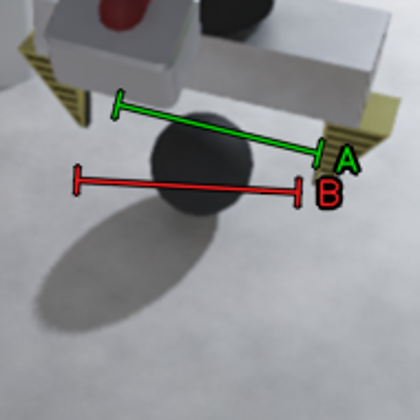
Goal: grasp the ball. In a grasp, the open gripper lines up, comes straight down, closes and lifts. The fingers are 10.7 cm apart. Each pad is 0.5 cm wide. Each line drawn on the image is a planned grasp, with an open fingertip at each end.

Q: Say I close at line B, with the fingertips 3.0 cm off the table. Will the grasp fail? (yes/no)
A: yes
